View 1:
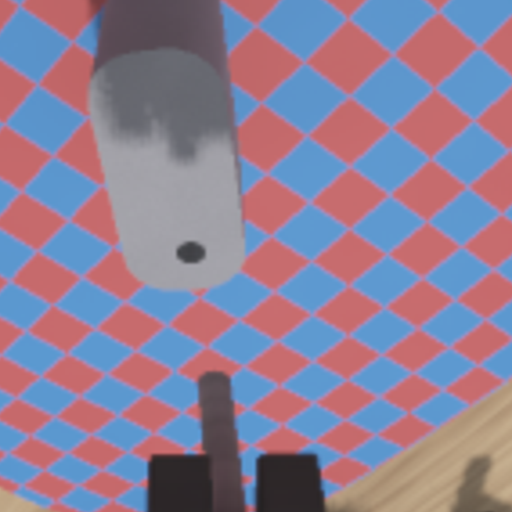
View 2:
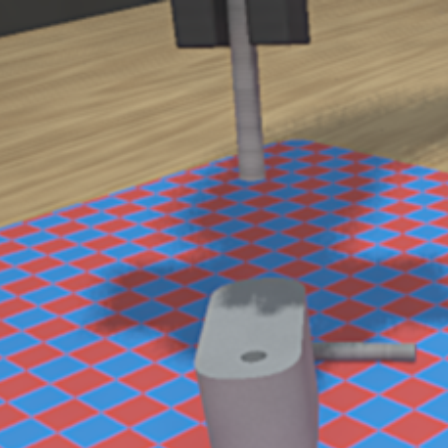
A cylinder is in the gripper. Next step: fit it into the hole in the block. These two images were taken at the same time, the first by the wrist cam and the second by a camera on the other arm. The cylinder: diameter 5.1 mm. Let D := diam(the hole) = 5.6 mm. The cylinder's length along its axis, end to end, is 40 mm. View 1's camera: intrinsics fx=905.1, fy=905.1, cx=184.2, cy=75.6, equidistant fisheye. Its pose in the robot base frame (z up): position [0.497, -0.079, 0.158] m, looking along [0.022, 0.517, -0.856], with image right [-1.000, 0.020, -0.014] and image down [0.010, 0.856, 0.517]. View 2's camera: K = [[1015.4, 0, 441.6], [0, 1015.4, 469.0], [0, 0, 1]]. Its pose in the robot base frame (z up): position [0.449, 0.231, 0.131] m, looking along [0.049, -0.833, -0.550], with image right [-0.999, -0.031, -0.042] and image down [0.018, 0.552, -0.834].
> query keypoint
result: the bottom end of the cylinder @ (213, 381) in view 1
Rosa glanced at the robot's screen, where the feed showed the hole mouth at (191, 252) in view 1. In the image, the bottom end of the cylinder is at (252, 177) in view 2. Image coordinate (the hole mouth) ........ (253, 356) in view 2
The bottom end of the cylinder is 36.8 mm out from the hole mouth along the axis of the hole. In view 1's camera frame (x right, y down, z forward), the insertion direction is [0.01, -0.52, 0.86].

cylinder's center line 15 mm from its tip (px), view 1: (222, 458)
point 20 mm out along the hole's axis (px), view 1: (190, 331)
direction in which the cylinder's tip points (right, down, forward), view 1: [-0.05, -0.46, 0.89]
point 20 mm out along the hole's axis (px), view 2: (239, 269)
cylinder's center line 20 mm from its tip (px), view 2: (245, 72)
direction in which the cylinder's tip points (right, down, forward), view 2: [-0.03, 0.87, 0.50]
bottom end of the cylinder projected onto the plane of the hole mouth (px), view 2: (276, 342)
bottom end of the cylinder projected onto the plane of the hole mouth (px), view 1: (211, 225)

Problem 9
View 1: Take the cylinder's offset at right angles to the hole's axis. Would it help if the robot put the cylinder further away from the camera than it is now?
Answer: Yes

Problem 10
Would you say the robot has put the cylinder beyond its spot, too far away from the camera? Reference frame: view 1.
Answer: No

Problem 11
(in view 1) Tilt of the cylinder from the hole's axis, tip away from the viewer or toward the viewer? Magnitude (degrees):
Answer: 4 degrees away

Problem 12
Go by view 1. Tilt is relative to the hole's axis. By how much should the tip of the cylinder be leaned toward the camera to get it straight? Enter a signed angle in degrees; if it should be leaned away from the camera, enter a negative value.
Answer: 4°

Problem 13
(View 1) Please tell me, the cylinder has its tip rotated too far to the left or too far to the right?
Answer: Too far to the left.
